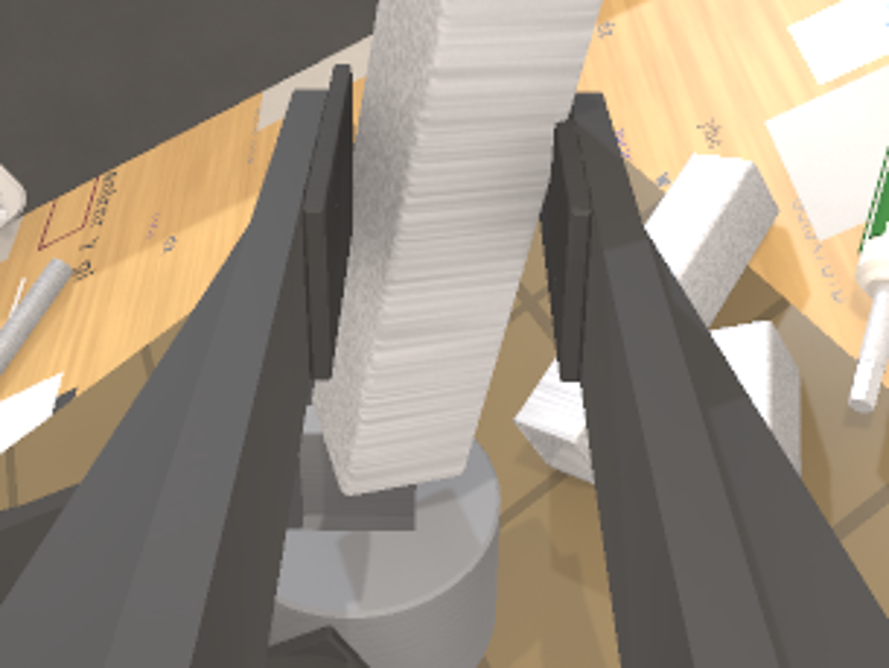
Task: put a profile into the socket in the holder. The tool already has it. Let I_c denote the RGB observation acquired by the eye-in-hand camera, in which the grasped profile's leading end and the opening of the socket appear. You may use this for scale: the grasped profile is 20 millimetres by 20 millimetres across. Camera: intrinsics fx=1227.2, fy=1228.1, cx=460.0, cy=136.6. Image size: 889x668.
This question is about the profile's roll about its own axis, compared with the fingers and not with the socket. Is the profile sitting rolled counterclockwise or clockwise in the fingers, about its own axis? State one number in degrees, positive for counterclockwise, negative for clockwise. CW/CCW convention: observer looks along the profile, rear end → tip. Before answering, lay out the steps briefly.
Across its tip, its midline runs from (325,443) to (445,423)
Square in the fingers, that would run from (324,425) to (449,440)
So it's rolled about 20° counterclockwise
Answer: 20
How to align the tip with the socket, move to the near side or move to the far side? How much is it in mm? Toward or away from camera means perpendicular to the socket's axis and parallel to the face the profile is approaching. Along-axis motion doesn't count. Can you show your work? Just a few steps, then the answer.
Tip at (387,433), socket at (353,480)
Gap along the axis ≈ 9.7 mm
Pushed straight in, it lands at (388,476)
Its miss has a component of 1.5 px to the far side
Scale that way ≈ 4.71 px/mm
Offset = 1.5 / 4.71 = 0.3 mm
Answer: near side, 0.3 mm
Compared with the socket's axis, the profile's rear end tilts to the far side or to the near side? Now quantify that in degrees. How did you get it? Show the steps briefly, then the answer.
If it were straight, the profile would be seen about 45° from end-on
It's seen about 39° from end-on
Its rear end leans 45 - 39 = 6° to the near side, so its tip points to the far side
Answer: near side, 6°
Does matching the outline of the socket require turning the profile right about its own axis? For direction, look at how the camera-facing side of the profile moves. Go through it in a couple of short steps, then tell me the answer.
Across its tip, its midline runs from (325,443) to (445,423)
Matched to the socket, that would run from (324,425) to (449,441)
So it's rolled about 20° right
Answer: no
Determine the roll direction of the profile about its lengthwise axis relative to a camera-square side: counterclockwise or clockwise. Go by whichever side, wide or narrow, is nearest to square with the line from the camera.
counterclockwise
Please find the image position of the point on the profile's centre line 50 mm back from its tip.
(441,194)
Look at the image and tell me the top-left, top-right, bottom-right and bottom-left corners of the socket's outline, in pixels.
(297,433), (418,434), (414,530), (283,529)
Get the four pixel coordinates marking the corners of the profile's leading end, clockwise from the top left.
(310,394), (426,376), (466,474), (342,497)
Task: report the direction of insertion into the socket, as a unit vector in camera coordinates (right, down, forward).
[-0.01, 0.85, 0.53]
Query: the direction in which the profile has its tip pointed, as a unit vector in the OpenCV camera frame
[-0.18, 0.78, 0.60]
